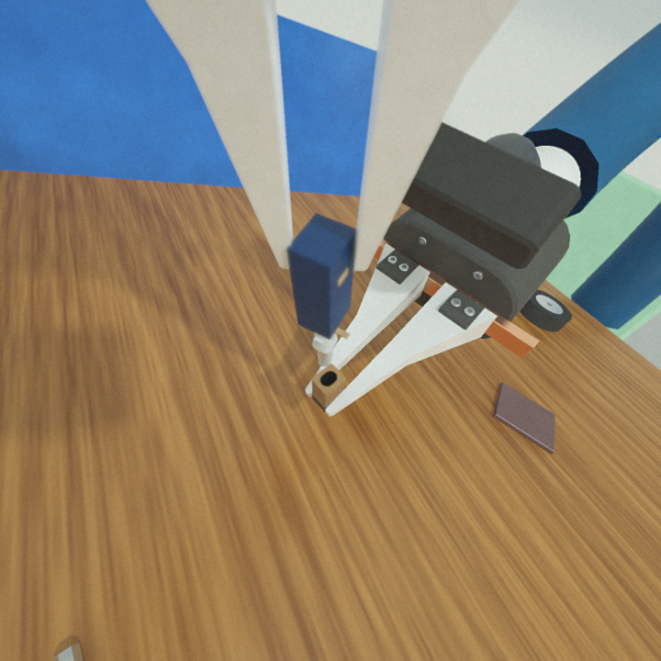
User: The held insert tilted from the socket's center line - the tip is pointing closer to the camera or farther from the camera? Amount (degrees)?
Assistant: Farther, 2°
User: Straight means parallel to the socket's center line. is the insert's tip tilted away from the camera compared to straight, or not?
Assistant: yes
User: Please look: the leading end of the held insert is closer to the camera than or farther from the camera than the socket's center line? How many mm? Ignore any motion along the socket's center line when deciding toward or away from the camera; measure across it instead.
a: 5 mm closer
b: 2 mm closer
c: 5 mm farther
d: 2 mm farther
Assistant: c
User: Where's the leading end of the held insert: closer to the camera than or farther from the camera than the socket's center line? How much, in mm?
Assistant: Farther, 5 mm
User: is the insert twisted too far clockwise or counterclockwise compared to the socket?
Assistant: counterclockwise
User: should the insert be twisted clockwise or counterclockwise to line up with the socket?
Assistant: clockwise
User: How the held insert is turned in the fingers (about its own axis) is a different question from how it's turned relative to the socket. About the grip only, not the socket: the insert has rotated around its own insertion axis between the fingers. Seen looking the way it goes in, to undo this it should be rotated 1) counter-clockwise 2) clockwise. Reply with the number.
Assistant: 1
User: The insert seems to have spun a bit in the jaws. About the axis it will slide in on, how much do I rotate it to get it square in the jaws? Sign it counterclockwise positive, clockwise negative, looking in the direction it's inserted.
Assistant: 29°
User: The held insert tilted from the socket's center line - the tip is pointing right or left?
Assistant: Right
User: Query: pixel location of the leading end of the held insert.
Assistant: [325, 359]
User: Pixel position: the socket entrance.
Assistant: [328, 378]
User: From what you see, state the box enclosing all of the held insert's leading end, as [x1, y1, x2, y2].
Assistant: [318, 352, 332, 367]
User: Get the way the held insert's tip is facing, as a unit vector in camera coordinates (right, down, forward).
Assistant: [0.00, 0.50, 0.86]
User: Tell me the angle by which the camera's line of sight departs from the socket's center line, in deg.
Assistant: 24°
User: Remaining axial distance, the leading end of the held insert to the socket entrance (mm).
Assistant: 8 mm
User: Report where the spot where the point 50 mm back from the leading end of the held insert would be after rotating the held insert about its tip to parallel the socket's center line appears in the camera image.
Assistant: [328, 283]
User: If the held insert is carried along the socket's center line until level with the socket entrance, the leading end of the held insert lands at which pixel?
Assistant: [325, 368]
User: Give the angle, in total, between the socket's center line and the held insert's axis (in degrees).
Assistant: 2°
